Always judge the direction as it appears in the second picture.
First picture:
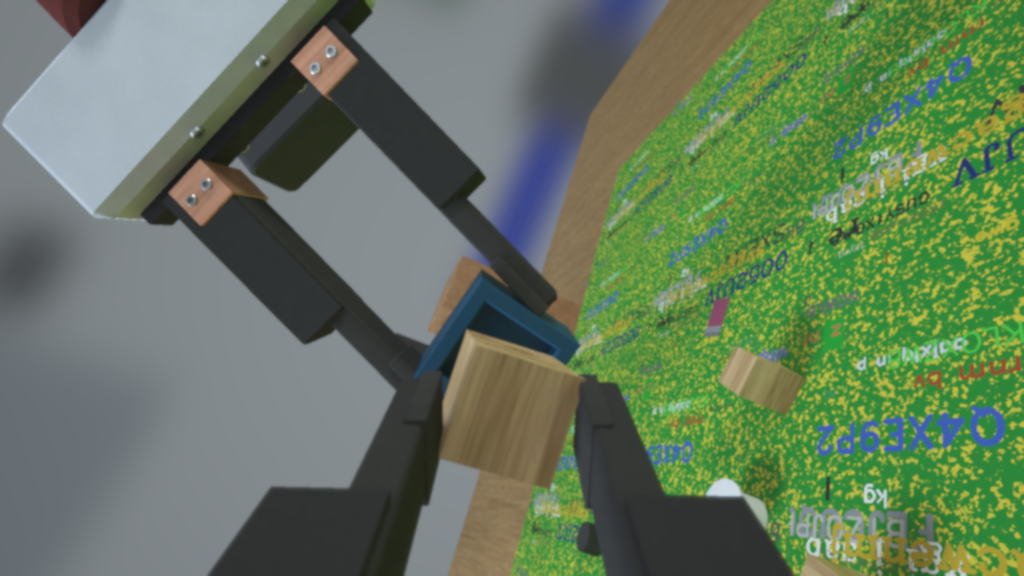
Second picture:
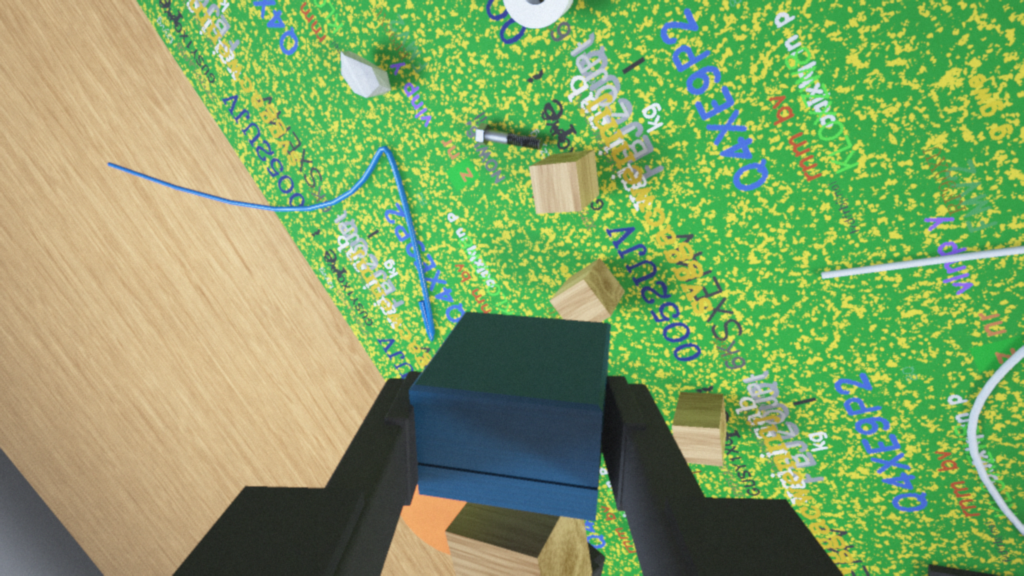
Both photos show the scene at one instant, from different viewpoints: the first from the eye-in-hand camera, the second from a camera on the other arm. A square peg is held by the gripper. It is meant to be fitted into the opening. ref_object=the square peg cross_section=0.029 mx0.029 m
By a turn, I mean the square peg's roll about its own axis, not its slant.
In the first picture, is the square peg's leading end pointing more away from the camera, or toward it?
away
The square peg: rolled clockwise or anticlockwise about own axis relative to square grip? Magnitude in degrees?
anticlockwise, 17°
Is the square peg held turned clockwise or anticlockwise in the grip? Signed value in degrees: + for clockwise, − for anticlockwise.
-17
